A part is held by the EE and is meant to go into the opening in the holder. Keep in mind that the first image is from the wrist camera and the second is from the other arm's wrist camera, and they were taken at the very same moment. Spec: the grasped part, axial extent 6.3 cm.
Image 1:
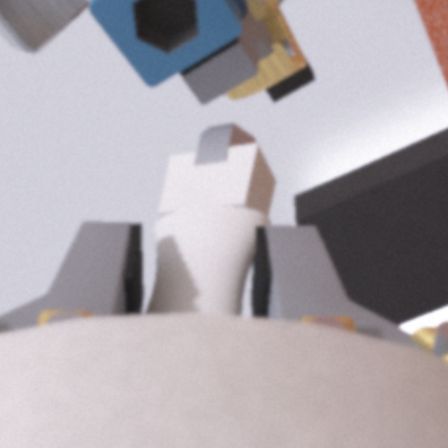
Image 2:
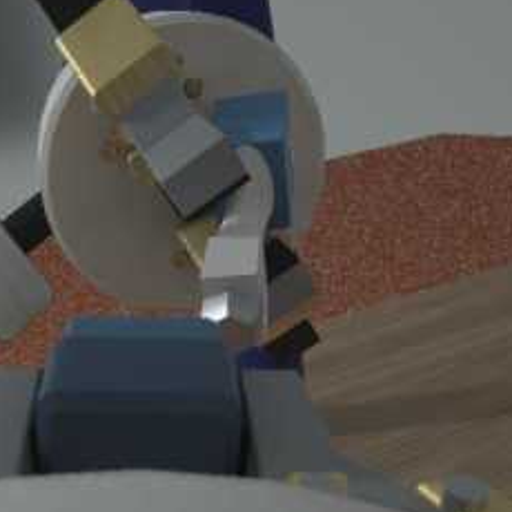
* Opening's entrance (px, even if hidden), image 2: x=142, y=388
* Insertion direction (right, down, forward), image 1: [0.02, -0.71, 0.71]
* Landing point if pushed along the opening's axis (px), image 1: x=227, y=67
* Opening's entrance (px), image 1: x=165, y=19
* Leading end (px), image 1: x=229, y=140
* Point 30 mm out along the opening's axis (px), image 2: x=146, y=301
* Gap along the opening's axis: 0.0263 m
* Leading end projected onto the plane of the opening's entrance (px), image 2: x=242, y=417
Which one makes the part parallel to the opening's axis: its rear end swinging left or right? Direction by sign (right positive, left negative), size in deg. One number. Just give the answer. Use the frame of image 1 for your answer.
10
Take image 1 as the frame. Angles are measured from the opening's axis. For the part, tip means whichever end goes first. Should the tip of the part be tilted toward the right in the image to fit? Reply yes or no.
no
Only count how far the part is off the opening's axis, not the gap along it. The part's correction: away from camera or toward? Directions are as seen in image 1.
Toward the camera.
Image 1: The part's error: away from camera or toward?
Away from the camera.
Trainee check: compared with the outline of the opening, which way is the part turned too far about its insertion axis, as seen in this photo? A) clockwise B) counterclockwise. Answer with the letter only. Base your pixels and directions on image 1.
A
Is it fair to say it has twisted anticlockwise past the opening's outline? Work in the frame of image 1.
No
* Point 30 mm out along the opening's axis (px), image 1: x=158, y=101
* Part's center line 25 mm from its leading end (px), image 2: x=242, y=245
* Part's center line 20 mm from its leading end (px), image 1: x=209, y=234
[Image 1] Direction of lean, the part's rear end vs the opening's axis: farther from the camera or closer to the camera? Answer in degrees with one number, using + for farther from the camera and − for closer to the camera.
16
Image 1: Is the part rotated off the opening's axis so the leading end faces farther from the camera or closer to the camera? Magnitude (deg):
16° closer
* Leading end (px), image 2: x=230, y=335
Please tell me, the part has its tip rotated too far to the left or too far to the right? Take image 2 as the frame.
Too far to the left.
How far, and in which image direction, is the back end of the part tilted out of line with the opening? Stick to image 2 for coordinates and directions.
9° to the right
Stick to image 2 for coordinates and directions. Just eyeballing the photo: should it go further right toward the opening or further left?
It should go further left.
